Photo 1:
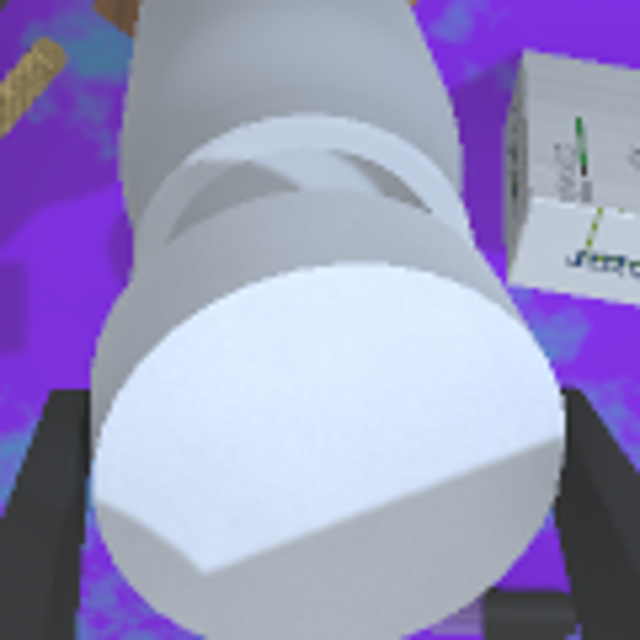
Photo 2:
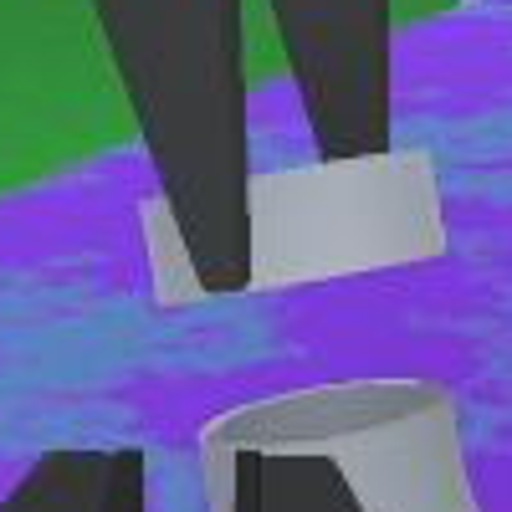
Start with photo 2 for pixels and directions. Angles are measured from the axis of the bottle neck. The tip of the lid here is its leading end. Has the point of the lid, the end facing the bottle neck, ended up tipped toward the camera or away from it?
Toward the camera

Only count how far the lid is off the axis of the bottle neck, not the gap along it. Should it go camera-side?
No.

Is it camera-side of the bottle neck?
Yes.
